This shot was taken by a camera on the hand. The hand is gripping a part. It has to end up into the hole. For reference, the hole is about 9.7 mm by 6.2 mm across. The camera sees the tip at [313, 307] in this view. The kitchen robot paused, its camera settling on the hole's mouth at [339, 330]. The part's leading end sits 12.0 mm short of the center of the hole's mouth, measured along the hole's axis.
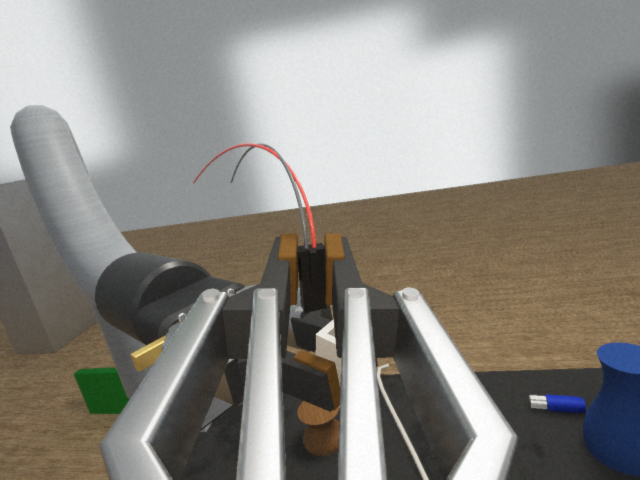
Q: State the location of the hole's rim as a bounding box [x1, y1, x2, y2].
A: [326, 321, 352, 339]
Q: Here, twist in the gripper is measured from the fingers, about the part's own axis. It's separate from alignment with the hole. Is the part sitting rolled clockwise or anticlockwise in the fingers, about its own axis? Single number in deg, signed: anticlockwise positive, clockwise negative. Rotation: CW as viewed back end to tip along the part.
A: +14.5
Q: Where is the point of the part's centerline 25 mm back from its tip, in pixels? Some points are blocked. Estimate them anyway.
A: [310, 249]
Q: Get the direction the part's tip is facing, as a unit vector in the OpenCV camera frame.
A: [0.04, 0.93, 0.37]
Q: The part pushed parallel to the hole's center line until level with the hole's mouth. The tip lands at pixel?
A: [313, 332]
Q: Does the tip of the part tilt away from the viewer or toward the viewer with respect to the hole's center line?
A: toward
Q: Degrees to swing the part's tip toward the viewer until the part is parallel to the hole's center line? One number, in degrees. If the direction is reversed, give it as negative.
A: -3.4
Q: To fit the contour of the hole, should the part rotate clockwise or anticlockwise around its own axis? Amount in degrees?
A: anticlockwise, 37.7°
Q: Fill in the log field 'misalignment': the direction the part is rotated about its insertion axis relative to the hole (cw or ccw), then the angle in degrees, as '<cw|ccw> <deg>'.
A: cw 37.7
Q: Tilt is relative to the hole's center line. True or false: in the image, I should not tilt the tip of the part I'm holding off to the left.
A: False
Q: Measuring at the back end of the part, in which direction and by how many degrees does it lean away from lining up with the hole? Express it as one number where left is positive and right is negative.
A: +2.7°
